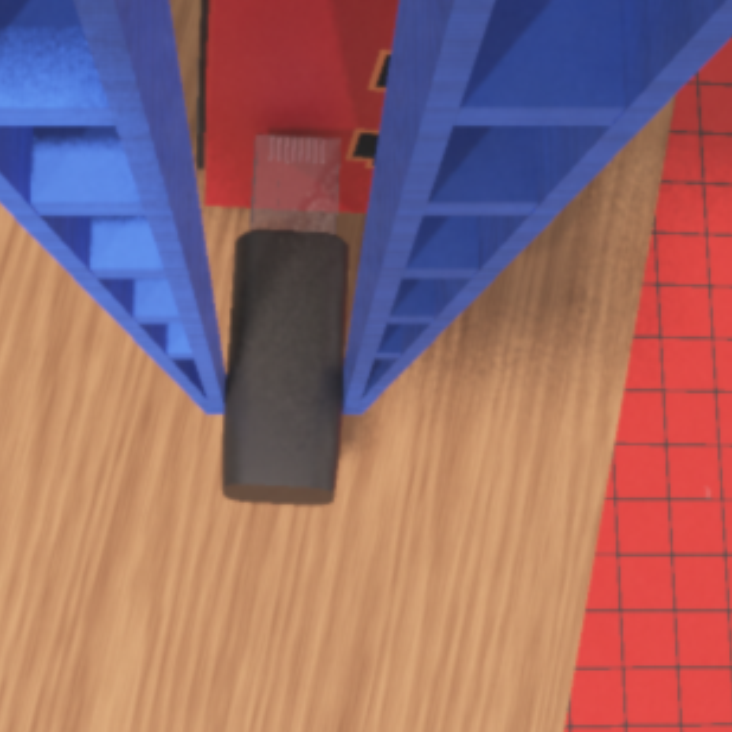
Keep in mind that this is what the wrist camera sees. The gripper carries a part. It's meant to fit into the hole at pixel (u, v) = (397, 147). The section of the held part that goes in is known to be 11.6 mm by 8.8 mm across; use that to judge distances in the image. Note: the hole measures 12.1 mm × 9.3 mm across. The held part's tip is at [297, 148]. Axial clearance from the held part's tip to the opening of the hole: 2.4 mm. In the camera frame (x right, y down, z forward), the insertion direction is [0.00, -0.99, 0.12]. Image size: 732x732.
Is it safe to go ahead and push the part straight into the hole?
No. Tilt the part's back end 3° to the right and 3° further from the camera, pivoting on its tip. Twist it 6° clockwise, as seen from its back end. Shift the part 14.1 mm to the right and 5.0 mm further from the camera. Then push it straight in.
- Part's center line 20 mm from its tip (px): [290, 283]
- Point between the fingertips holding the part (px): [284, 397]
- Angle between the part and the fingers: 88°
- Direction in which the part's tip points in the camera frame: [0.05, -0.98, 0.17]
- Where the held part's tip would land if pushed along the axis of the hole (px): [297, 132]
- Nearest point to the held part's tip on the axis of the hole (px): [397, 162]
